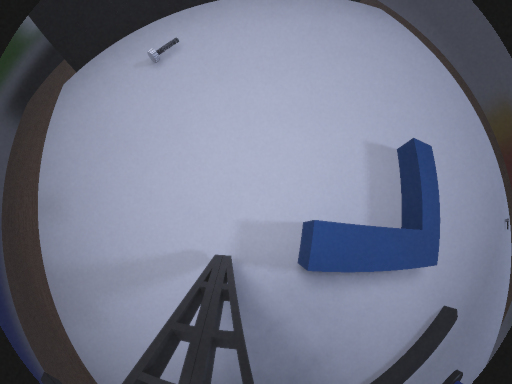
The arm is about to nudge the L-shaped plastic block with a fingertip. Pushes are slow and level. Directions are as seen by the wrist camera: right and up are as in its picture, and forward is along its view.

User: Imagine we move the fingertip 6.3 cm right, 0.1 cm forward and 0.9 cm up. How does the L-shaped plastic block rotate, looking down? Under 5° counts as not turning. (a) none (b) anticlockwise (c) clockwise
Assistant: a

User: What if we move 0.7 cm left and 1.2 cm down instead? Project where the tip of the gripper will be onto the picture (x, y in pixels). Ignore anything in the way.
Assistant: (213, 277)
